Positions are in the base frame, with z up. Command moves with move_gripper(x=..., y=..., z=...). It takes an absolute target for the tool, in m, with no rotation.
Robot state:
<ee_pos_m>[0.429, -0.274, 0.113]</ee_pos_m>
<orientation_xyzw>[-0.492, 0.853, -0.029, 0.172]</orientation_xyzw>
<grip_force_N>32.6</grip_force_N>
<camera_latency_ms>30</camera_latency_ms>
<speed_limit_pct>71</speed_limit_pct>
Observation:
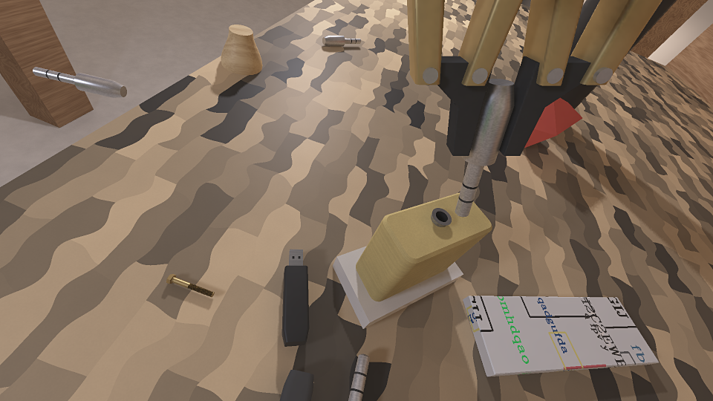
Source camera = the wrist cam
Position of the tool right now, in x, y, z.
[0.429, -0.274, 0.113]
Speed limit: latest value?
71%
